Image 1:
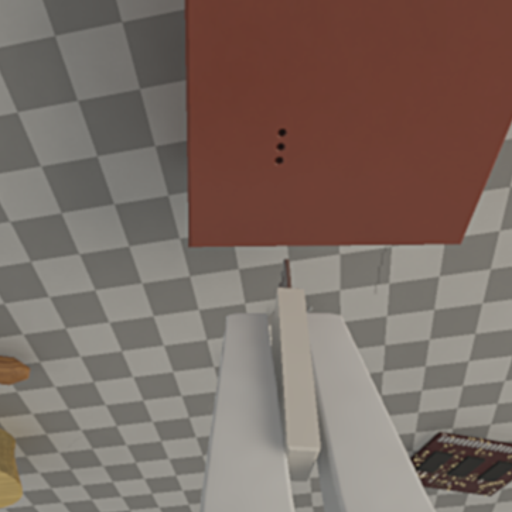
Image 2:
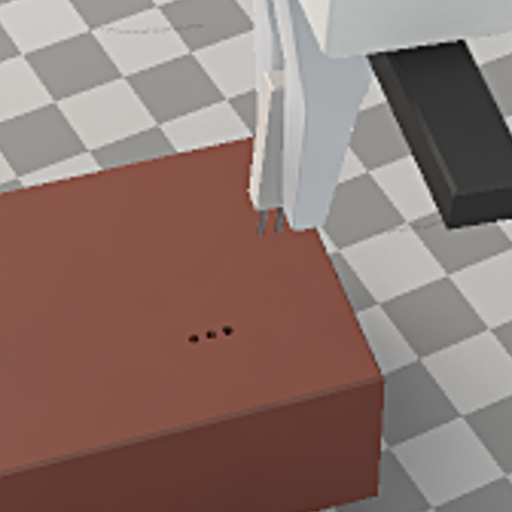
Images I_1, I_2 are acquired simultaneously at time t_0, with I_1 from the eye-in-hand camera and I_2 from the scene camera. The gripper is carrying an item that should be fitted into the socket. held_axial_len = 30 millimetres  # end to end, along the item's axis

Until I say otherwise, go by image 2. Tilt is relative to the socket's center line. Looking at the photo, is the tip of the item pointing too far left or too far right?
It's pointing too far left.
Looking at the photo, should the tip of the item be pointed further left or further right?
It should be pointed further right.
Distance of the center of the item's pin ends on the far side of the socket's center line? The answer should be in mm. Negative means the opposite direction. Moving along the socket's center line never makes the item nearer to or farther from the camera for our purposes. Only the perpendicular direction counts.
2.0
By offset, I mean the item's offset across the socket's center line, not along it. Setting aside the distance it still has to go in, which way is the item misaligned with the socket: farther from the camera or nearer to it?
Farther
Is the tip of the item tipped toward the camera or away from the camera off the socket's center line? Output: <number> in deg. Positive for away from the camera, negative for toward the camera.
2
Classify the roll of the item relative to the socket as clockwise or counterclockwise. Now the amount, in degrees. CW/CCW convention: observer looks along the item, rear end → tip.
1 degree clockwise
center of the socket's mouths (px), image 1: [280, 147]
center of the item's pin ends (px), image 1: [284, 272]
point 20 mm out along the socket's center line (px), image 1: [298, 220]
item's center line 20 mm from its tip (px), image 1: [292, 387]
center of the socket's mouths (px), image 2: [211, 334]
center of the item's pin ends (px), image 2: [277, 230]
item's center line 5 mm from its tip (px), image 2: [281, 206]
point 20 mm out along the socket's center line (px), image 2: [207, 240]
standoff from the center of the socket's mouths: 19.7 mm
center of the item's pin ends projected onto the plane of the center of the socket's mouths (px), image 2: [277, 322]
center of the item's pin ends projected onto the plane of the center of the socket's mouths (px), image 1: [269, 197]
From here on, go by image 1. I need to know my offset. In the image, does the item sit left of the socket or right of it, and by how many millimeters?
Left of it, 3.5 mm
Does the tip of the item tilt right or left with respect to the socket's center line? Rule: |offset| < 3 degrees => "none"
right
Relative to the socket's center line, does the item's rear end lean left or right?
left
